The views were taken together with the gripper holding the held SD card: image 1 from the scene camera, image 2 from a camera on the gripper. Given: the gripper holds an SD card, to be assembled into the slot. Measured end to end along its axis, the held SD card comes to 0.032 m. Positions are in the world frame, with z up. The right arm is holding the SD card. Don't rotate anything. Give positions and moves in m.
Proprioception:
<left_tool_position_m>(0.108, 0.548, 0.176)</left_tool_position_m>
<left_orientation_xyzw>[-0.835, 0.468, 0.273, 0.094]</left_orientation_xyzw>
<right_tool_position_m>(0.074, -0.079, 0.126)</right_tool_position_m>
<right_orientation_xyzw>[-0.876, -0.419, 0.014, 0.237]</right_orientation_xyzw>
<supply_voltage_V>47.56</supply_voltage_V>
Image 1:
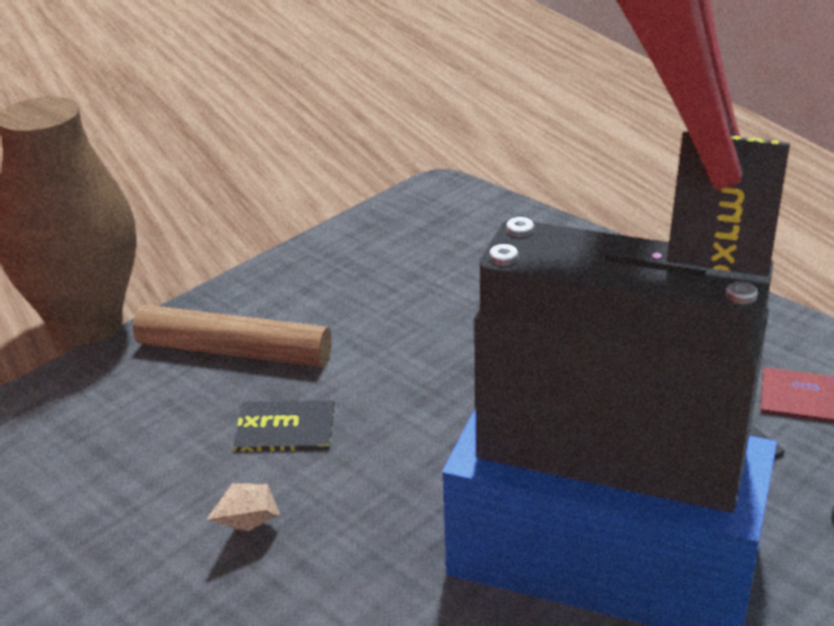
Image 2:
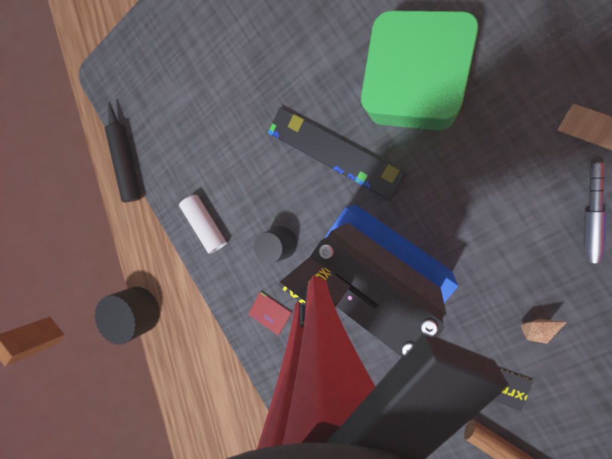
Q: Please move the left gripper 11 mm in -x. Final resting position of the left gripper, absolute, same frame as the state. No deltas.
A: (0.097, 0.548, 0.176)
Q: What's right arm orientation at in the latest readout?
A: [-0.876, -0.419, 0.014, 0.237]
